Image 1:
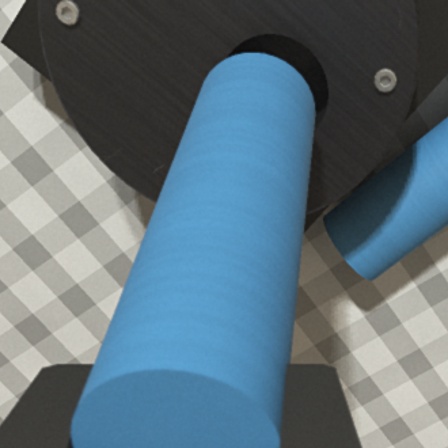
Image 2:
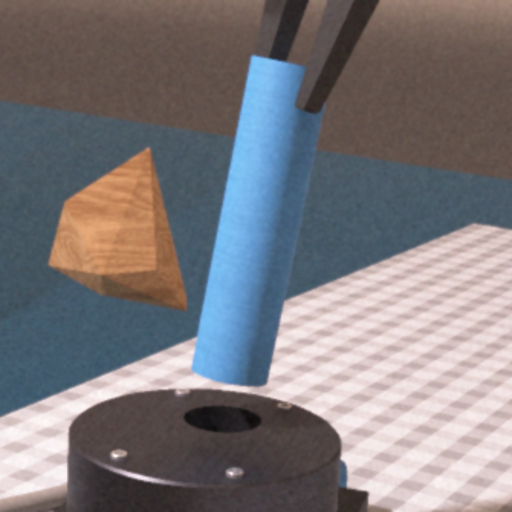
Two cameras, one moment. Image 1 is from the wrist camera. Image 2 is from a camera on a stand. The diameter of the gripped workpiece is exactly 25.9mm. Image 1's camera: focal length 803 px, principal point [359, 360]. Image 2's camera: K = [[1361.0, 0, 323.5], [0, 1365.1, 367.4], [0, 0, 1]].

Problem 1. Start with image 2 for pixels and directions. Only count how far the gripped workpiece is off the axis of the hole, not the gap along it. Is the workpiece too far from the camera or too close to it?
Too close to the camera, by 1.4 mm.
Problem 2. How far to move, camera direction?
1.4 mm away from the camera.
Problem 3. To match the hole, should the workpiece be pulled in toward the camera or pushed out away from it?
Pushed out
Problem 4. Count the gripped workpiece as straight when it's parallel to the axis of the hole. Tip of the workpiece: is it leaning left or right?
Left.
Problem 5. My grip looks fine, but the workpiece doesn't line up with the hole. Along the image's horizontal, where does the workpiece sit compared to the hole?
To the right of it.
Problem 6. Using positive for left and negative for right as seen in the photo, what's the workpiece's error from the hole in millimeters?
-1.4 mm
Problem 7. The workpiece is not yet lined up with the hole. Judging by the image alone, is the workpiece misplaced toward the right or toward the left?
Toward the right
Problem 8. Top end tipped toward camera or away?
away
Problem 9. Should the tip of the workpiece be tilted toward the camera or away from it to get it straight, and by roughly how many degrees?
Away from the camera, 5°
